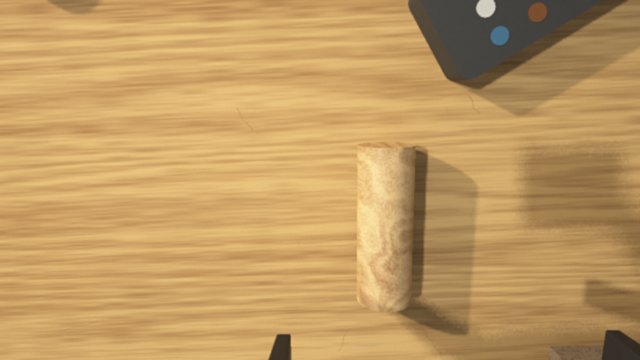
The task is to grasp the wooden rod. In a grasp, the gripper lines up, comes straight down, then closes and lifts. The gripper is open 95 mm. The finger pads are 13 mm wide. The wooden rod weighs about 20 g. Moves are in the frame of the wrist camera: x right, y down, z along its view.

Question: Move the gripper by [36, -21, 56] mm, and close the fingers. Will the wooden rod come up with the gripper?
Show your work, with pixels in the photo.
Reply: Open fingertips: [380, 249] and [590, 246]
Their height above the table: 10 mm
Way in: a finger hits the wooden rod at [386, 248].
Answer: No

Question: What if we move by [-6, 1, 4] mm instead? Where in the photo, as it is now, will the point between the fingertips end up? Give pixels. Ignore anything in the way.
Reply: [423, 348]

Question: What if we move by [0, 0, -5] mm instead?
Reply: [452, 358]

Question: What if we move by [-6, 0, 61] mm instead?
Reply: [389, 291]

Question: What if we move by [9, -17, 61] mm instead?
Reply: [423, 254]

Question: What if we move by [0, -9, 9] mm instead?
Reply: [438, 311]
